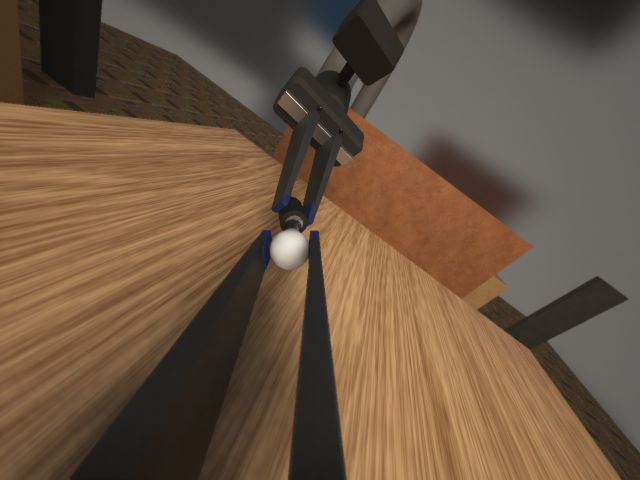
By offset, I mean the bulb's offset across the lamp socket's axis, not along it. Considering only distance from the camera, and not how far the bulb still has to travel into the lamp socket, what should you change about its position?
Move it farther from the camera

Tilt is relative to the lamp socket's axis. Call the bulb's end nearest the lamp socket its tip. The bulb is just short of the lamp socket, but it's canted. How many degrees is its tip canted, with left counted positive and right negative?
-11°
